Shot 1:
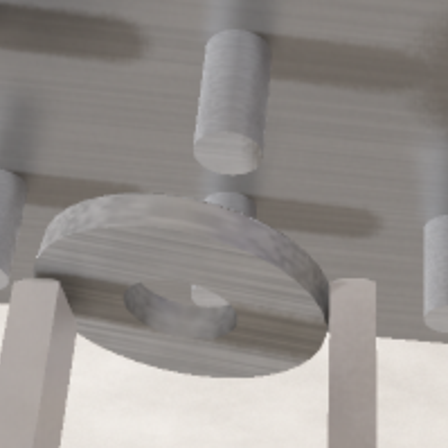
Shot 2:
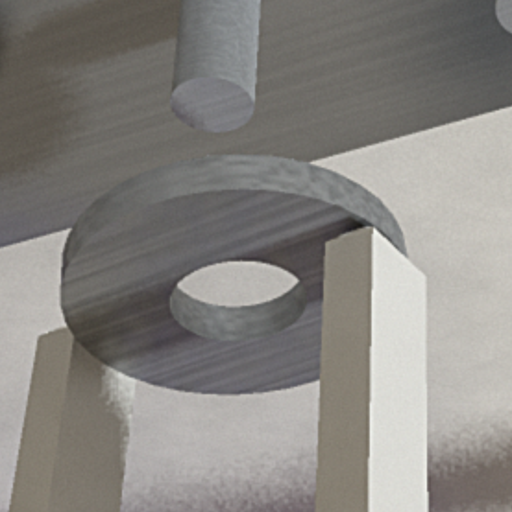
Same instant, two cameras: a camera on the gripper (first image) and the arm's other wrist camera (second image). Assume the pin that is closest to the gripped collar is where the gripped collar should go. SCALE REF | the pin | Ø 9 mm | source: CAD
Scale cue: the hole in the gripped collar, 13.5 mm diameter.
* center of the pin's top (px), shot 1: [228, 153]
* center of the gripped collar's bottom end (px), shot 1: [188, 277]
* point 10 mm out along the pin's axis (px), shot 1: [221, 217]
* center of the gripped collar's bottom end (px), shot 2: [237, 267]
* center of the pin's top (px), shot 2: [212, 105]
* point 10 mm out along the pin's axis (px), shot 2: [206, 178]
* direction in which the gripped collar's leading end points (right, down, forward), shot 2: [-0.11, -0.81, 0.58]
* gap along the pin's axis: 0.0205 m
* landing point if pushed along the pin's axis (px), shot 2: [246, 111]
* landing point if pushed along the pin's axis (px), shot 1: [205, 139]
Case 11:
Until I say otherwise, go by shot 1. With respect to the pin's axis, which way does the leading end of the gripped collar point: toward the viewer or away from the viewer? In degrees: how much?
toward, 1°
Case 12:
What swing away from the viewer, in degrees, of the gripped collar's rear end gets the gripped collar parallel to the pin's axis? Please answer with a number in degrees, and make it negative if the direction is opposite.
-1
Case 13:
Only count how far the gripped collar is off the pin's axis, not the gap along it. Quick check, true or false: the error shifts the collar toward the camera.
True
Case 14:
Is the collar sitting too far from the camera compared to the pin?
No
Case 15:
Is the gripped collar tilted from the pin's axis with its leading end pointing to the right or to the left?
right
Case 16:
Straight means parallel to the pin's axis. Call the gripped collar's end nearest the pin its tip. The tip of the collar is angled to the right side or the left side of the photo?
It is angled to the right side.
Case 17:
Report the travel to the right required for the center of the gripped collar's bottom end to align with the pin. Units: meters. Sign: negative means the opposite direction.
0.0030
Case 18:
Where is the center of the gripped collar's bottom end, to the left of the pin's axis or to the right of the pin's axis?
left
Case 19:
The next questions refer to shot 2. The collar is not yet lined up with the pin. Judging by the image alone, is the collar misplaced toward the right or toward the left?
Toward the right
